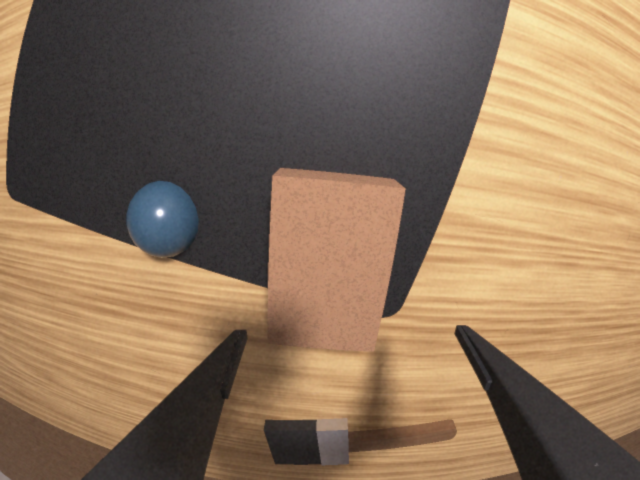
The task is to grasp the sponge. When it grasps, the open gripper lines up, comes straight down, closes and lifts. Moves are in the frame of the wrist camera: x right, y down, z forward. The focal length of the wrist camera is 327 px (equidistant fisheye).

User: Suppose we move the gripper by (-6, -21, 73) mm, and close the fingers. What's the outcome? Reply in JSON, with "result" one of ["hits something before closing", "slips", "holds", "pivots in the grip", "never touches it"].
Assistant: {"result": "holds"}

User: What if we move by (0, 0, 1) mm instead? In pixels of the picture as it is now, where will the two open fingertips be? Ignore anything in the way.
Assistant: (248, 332) and (453, 328)

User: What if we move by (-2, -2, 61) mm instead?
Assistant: (268, 298) and (408, 297)

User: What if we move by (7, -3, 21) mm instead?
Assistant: (274, 313) and (451, 309)

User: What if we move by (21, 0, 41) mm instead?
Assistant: (307, 310) and (460, 305)

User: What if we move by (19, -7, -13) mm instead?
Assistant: (296, 327) and (516, 316)

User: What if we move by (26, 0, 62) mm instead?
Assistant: (318, 302) and (453, 298)

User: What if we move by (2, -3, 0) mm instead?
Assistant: (252, 326) and (460, 322)
